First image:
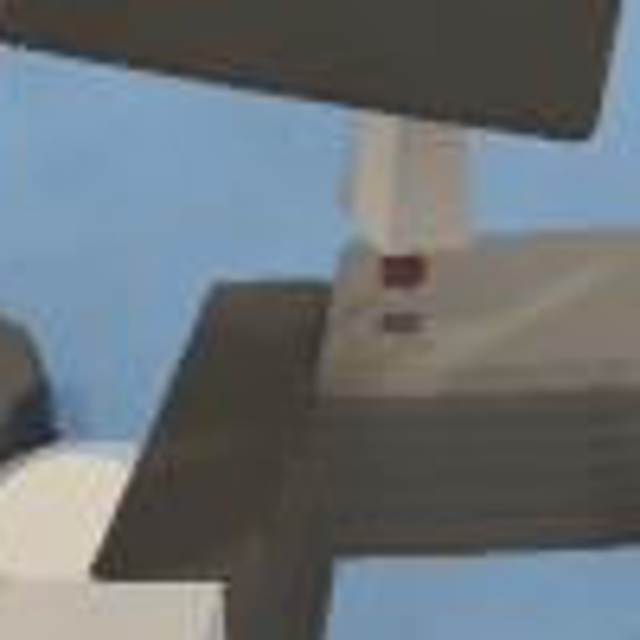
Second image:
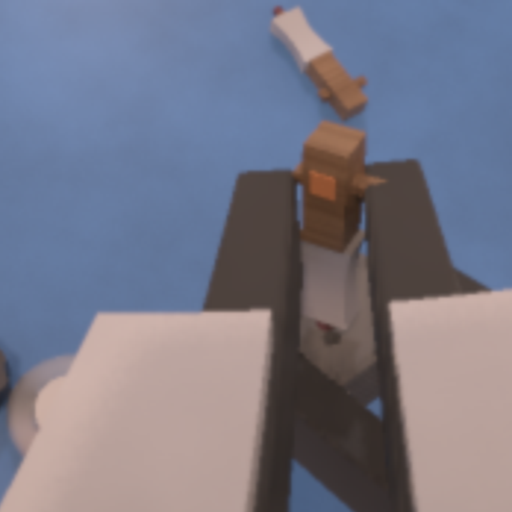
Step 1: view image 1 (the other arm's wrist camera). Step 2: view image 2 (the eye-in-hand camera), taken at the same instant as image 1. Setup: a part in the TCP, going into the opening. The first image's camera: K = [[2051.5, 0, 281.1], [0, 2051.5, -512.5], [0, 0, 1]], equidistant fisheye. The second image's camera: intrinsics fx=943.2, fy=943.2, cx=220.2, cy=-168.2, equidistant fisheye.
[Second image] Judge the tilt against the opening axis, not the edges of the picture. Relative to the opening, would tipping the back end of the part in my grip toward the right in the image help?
No
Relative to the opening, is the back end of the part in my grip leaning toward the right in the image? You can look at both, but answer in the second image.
Yes
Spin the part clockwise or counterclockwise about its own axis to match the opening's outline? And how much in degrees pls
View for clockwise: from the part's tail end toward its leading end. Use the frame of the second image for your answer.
Hard to tell from this view: probably between 52 degrees clockwise and 9 degrees clockwise. A closer look or another angle would help.
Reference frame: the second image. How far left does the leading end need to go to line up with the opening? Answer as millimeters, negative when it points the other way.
-0.9
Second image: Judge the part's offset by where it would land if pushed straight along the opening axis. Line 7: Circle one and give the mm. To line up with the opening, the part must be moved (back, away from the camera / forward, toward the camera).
Forward, toward the camera, 1.1 mm
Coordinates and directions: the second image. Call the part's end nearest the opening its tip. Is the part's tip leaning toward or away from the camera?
It's leaning toward the camera.
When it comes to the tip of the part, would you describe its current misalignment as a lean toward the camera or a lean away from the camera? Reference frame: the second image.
Toward
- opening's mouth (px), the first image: (402, 323)
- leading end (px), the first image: (399, 280)
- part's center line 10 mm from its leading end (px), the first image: (407, 164)
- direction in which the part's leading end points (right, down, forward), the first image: [-0.04, 1.00, 0.04]
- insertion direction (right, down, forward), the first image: [0.07, 1.00, 0.03]
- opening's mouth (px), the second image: (332, 337)
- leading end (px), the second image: (326, 325)
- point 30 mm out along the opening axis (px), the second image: (324, 240)
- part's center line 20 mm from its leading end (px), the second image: (329, 256)
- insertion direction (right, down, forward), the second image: [0.12, 0.92, 0.37]
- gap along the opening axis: 3.1 mm
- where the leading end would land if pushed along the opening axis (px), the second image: (327, 334)
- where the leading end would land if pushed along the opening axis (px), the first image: (401, 315)
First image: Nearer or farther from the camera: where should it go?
nearer
